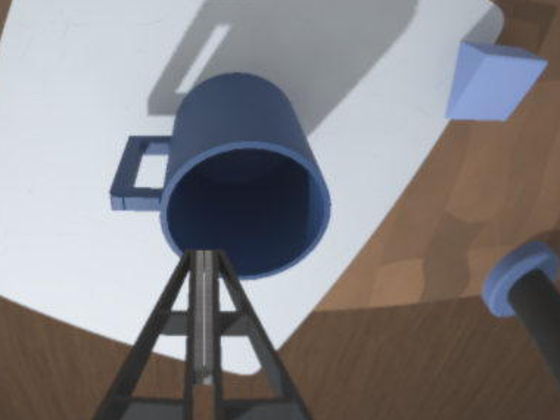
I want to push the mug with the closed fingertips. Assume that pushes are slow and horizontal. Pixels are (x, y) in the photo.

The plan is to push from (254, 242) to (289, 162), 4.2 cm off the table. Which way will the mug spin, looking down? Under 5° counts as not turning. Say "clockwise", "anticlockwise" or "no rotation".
anticlockwise
